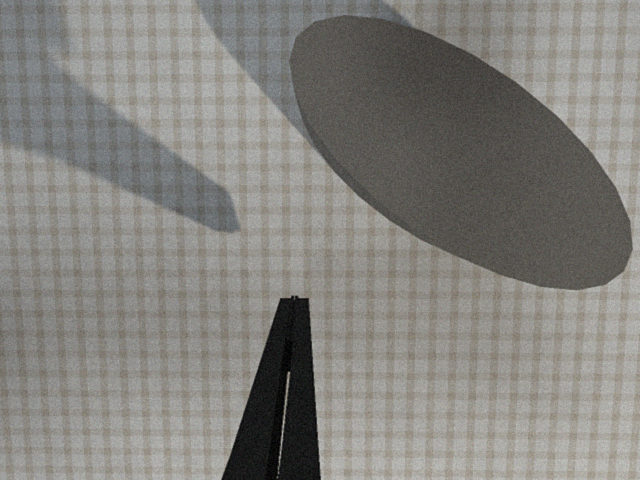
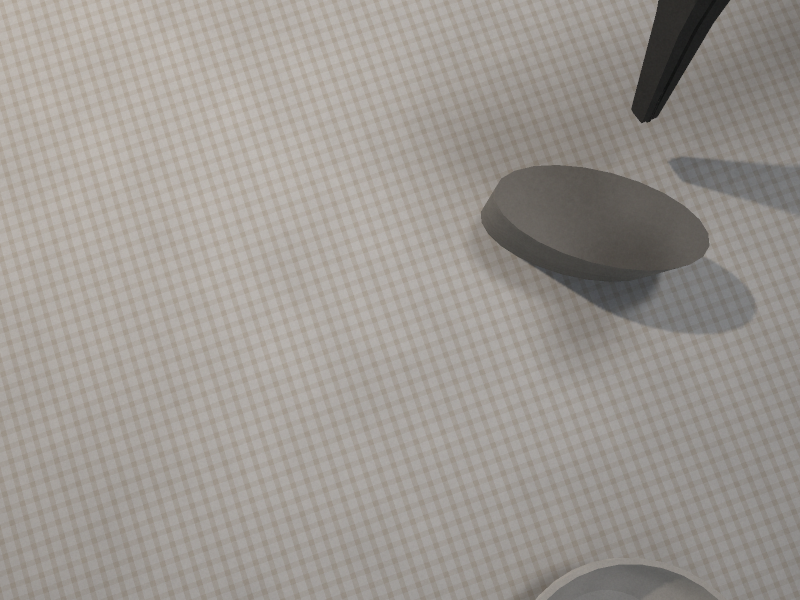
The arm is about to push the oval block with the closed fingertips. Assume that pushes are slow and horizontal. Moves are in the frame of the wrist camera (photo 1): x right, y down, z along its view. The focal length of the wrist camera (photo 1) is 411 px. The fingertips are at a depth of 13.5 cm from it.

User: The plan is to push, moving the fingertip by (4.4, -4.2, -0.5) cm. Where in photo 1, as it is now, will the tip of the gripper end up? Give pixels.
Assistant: (433, 178)

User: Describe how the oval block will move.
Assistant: It slides along with almost no turn.

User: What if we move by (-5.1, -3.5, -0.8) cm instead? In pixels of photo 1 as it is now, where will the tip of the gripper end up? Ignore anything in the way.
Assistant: (127, 200)
